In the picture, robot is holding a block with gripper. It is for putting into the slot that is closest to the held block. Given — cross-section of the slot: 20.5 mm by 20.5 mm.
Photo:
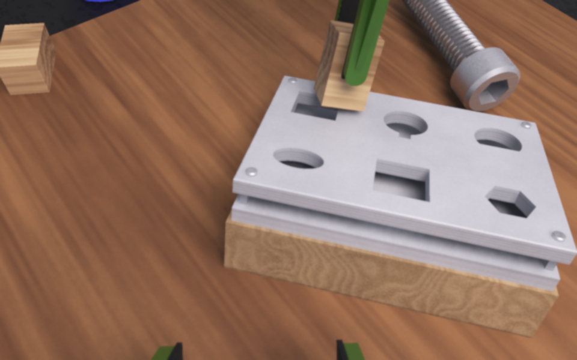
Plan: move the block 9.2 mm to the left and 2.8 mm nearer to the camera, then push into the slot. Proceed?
No. Tilt the block's back end 4.8° to the left and 8.3° nearer to the camera, pivoting on its leading end. Twist it 18.9° clockwise, as seen from its back end. Then make that move, and guide it straight in.

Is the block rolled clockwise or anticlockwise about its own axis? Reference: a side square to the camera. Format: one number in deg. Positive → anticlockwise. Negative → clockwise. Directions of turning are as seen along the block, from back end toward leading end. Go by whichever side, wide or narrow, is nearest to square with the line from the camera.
18.2

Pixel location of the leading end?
(337,100)

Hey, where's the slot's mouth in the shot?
(316,105)

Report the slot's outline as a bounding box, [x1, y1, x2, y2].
[290, 91, 341, 120]

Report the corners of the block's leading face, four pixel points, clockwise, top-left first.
(314,89), (352,95), (362,111), (322,106)

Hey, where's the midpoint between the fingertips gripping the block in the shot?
(345,65)

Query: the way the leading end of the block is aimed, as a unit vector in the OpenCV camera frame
[-0.20, 0.84, 0.50]

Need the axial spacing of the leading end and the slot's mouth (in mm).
2.8 mm

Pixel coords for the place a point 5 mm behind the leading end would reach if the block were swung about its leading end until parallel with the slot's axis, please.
(339,90)

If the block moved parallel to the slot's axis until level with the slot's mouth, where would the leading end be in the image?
(336,105)
